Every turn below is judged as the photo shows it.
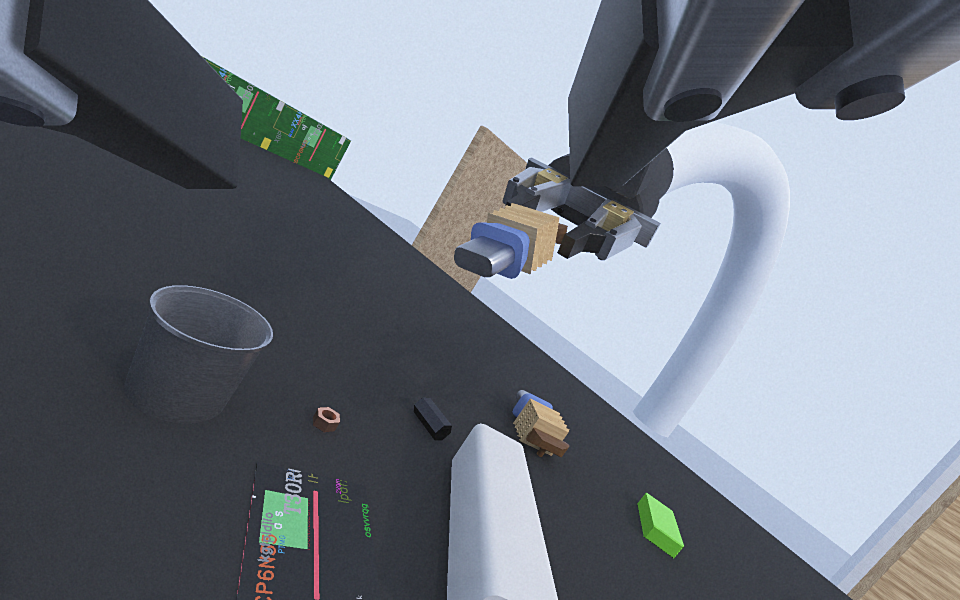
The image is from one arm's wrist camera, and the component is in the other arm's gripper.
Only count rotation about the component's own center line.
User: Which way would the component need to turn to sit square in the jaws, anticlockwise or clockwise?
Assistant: clockwise

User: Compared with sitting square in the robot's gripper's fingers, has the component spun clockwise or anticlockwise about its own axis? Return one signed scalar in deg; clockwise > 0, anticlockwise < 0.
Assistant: -12
